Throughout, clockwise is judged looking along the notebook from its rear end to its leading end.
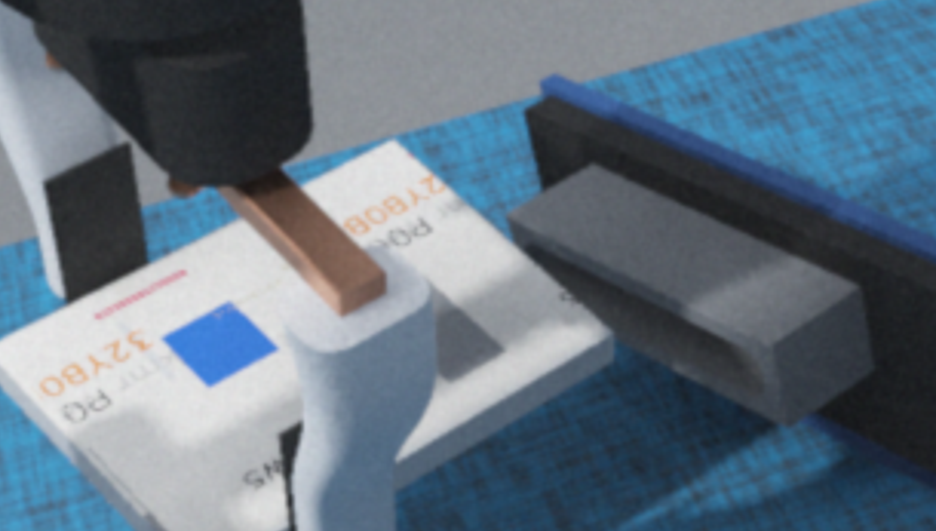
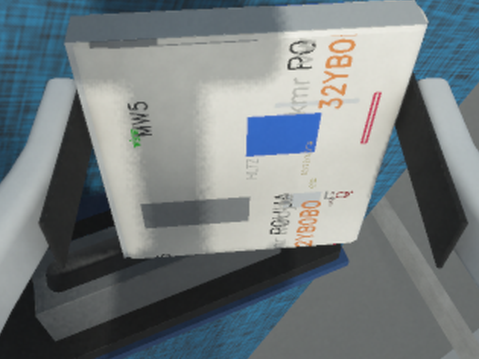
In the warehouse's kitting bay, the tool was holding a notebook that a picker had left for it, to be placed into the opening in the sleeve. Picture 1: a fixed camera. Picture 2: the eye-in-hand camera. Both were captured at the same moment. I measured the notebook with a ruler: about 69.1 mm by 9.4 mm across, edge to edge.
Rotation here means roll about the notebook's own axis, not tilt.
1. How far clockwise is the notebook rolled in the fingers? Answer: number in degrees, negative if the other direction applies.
-4.3
